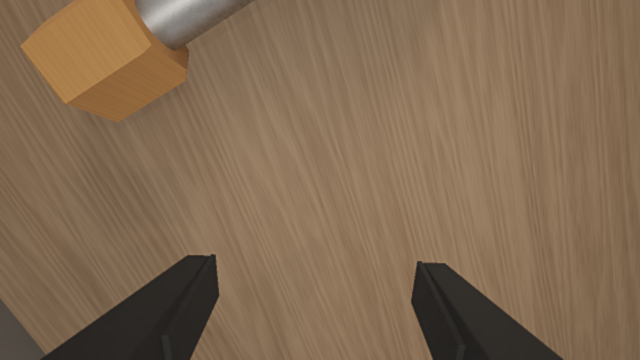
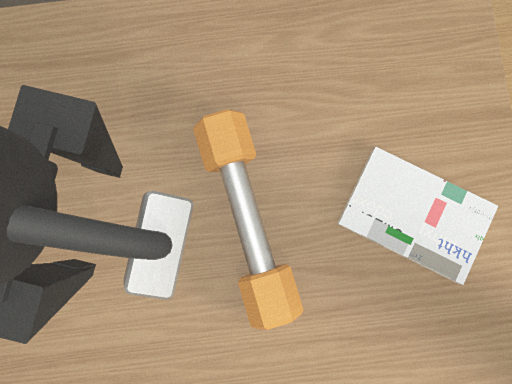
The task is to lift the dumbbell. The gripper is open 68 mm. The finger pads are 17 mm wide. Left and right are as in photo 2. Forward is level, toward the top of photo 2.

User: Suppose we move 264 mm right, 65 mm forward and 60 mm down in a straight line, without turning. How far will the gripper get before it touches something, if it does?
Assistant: All the way
